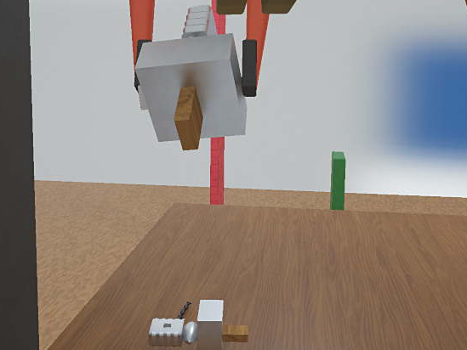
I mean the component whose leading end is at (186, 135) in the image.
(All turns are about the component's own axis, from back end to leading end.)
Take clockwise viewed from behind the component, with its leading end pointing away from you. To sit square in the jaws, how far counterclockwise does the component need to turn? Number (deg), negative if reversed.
8

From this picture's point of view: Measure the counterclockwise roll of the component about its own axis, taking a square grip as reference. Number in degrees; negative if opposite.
8

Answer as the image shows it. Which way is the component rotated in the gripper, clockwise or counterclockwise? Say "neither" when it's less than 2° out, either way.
Counterclockwise
